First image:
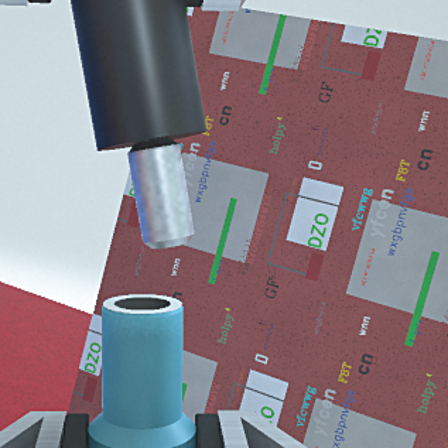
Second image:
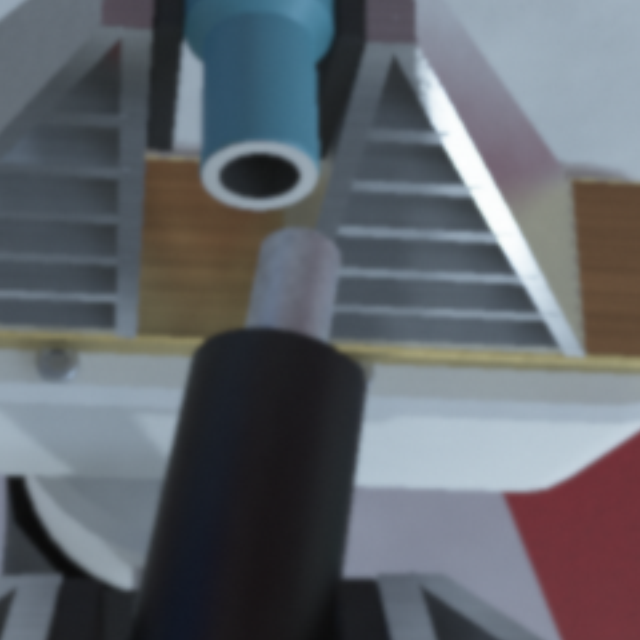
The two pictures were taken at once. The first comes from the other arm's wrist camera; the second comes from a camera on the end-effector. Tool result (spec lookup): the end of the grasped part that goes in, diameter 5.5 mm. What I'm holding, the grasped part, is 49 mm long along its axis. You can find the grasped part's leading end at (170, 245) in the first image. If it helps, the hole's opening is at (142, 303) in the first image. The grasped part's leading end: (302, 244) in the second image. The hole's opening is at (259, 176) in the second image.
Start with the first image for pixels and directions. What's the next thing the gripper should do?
Tilt the grasped part's back end 10.1° right and 3.9° to the near side, pivoting on its leading end. Move the grasped part 2.9 mm left and 0.7 mm to the near side. Then guide it straight in.
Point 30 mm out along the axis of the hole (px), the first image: (143, 8)
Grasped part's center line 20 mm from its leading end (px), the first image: (137, 54)
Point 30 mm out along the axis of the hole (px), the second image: (263, 586)
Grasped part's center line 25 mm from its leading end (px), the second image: (241, 582)
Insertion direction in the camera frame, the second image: [-0.01, -0.82, 0.57]
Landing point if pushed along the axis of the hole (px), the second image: (300, 172)
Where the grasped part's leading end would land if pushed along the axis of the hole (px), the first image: (169, 302)
